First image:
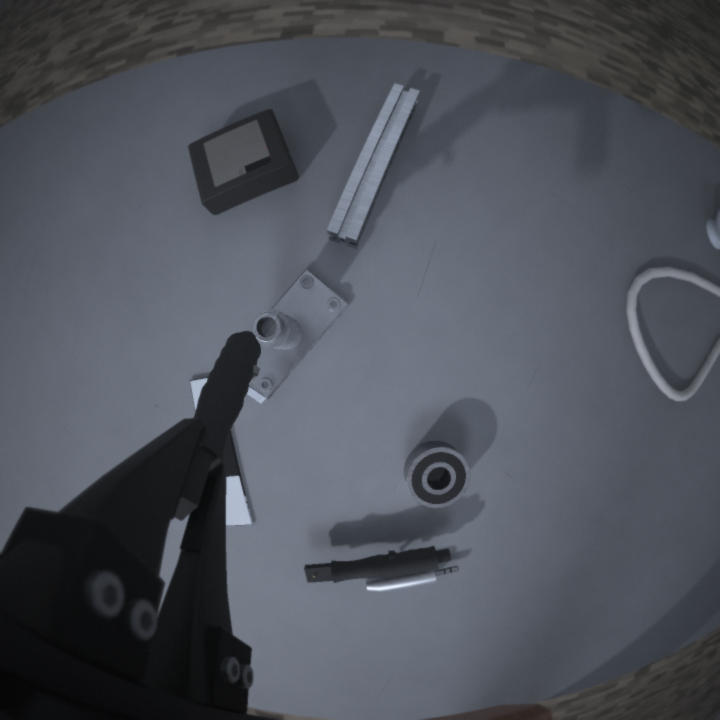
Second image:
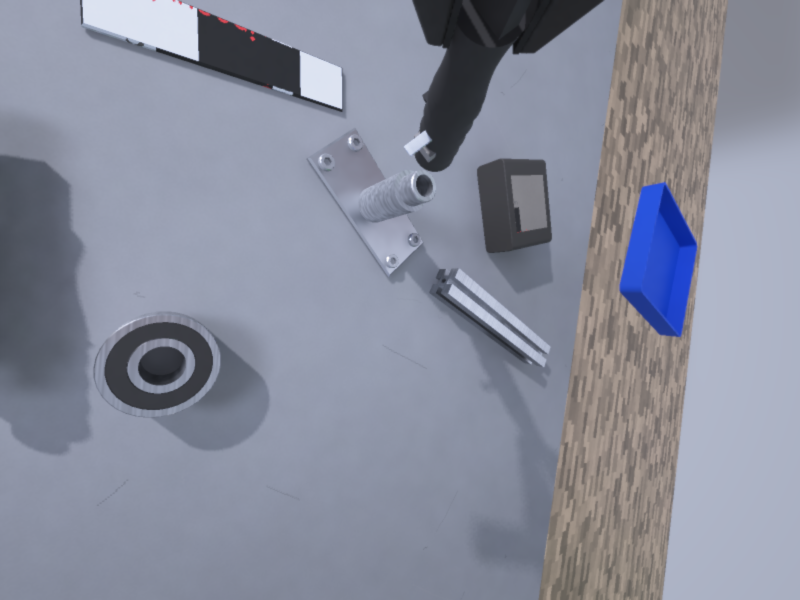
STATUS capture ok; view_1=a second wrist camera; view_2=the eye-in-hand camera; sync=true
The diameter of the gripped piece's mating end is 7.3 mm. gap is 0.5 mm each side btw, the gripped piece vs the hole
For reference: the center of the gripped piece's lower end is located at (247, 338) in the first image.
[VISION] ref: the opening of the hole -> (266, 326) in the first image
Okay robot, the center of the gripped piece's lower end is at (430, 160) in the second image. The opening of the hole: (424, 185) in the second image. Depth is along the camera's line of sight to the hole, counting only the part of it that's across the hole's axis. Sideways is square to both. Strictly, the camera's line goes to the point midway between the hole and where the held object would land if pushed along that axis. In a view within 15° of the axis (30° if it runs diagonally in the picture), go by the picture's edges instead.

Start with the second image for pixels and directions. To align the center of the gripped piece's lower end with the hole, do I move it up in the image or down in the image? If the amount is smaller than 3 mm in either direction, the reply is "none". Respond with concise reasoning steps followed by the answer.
Leading end at (430, 160), hole at (424, 185)
Gap along the axis ≈ 8.4 mm
Pushed straight in, it lands at (415, 167)
Its miss has a component of 20.3 px up in the image
Scale that way ≈ 2.84 px/mm
Offset = 20.3 / 2.84 = 7.1 mm
So: down

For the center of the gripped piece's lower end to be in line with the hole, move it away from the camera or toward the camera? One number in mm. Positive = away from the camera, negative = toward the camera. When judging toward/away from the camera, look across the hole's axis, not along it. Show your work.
The second image: leading end at (430, 160), hole at (424, 185)
The first image: leading end at (247, 338), hole at (266, 326)
Let g be the gap along the axis, d the offset away from the second image's camera, and s the offset downward in the second image
s ≈ -7.1 mm
In the second image it looks 4.6 mm out along the axis: 0.67 g + 0.74 d + 0.03 s = 4.6
In the first image it looks 6.5 mm across the axis (down is positive): -0.58 d - 0.82 s = 6.5
Solving: g = 8.5 mm, d = -1.2 mm
So: 1.2

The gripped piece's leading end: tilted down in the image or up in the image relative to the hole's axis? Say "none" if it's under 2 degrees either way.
down

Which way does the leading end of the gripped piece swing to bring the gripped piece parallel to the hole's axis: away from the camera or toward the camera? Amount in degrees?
28 degrees toward
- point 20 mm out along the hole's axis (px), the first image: (251, 321)
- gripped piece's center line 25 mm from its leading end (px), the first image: (230, 376)
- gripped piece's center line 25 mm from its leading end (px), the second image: (445, 123)
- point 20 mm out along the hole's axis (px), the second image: (464, 170)
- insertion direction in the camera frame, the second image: [-0.58, -0.04, 0.81]
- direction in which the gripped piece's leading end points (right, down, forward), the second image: [-0.07, -0.02, 1.00]
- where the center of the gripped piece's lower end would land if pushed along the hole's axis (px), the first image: (254, 340)
